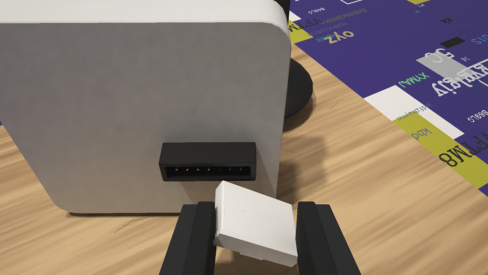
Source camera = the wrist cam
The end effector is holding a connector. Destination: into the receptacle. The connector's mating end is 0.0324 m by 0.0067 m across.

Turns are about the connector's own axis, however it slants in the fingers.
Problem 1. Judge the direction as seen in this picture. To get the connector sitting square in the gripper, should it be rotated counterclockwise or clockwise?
counterclockwise
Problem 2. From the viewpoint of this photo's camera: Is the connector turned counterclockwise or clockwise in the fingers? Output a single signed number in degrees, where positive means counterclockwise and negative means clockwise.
-29
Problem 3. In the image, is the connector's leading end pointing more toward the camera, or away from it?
away
